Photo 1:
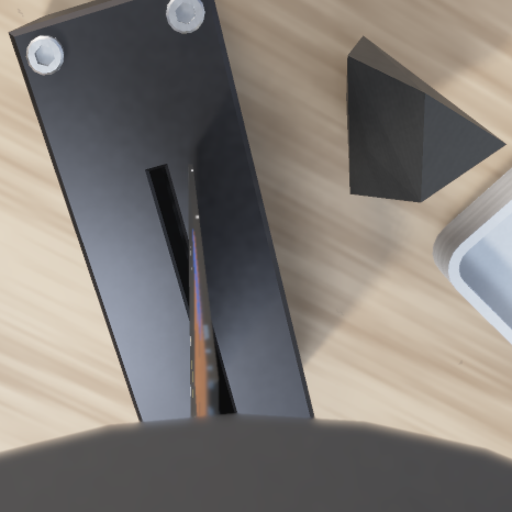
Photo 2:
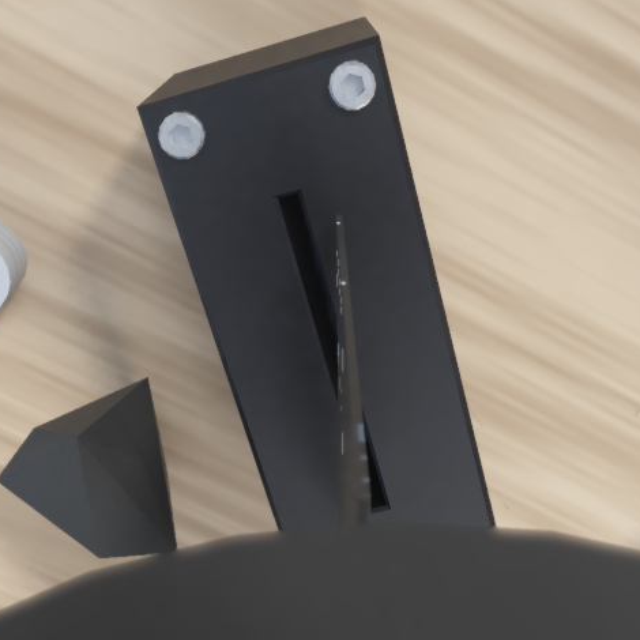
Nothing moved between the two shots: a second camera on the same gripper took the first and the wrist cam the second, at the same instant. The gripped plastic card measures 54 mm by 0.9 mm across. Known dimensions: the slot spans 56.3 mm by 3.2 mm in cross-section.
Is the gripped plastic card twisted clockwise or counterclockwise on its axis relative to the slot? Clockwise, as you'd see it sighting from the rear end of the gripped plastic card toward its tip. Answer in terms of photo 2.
clockwise

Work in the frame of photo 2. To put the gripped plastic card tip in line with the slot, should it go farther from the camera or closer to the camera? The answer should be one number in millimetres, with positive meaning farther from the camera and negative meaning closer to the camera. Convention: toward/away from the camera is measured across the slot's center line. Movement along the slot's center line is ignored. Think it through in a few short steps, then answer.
Photo 2: tip at (340, 380), slot at (335, 362)
Photo 1: tip at (191, 298), slot at (194, 301)
Let g be the gap along the axis, d the offset away from photo 2's camera, and s the offset to the right in photo 2
s ≈ 0.6 mm
In photo 2 it looks 2.9 mm out along the axis: 0.37 g + 0.93 d = 2.9
In photo 1 it looks -0.6 mm out along the axis: 0.38 g - 0.92 d - 0.01 s = -0.6
Solving: g = 3.0 mm, d = 1.9 mm
=> -1.9

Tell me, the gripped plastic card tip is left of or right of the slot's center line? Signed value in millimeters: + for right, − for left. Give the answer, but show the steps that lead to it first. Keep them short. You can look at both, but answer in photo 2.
Tip at (340, 380), slot at (335, 362)
Gap along the axis ≈ 3.0 mm
Pushed straight in, it lands at (340, 373)
Its miss has a component of 3.9 px right
Scale that way ≈ 6.16 px/mm
Offset = 3.9 / 6.16 = 0.6 mm
=> 0.6

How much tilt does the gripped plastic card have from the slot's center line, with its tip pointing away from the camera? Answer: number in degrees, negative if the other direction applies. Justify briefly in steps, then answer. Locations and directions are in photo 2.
Tip at (340, 380)
30 mm back along its center line: (345, 467)
If it were straight, that would be at (345, 467)
The difference has a component of 0.5 px farther from the camera
At about 6.67 px/mm, that's 0.5 / 6.67 = 0.1 mm
Its rear end leans asin(0.1 / 30) = 0° that way
=> 0
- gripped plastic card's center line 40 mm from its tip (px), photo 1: (198, 396)
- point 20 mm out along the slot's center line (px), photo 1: (197, 344)
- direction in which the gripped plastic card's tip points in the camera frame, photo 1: [0.02, -0.39, 0.92]
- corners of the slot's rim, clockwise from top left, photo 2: (277, 199), (297, 194), (386, 506), (368, 511)
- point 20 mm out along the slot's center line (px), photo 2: (338, 414)
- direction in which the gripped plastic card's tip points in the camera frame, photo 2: [0.02, -0.40, 0.92]
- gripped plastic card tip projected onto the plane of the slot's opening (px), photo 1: (191, 293)
